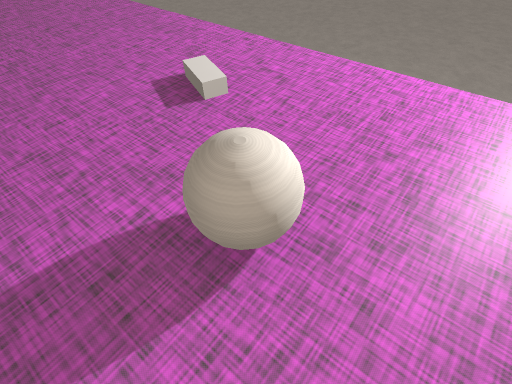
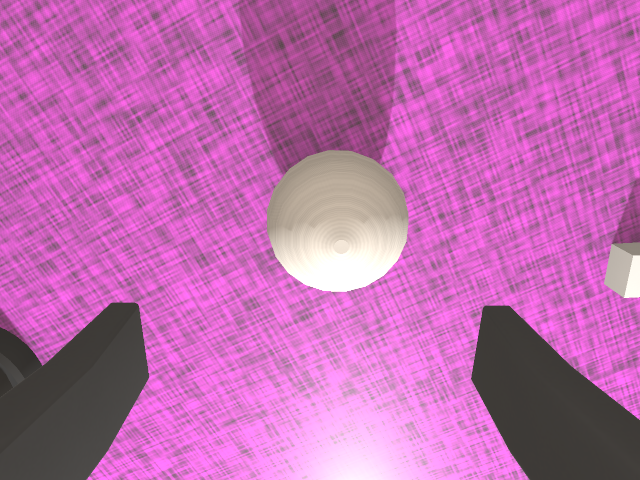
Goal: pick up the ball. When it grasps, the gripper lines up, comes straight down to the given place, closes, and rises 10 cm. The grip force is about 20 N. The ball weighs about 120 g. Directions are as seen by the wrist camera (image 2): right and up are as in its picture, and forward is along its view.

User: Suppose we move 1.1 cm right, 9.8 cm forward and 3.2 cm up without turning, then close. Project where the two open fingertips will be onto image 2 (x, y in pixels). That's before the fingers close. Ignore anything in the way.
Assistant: (250, 227) and (426, 229)

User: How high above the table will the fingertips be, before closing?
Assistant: 4.9 cm

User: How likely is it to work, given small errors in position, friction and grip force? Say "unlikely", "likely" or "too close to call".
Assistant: too close to call

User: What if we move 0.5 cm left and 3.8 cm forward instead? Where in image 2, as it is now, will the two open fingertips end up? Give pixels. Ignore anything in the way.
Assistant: (176, 316) and (423, 317)

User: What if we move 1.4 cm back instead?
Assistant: (117, 358) and (499, 360)

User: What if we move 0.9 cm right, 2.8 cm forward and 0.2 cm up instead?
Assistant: (207, 317) and (472, 318)
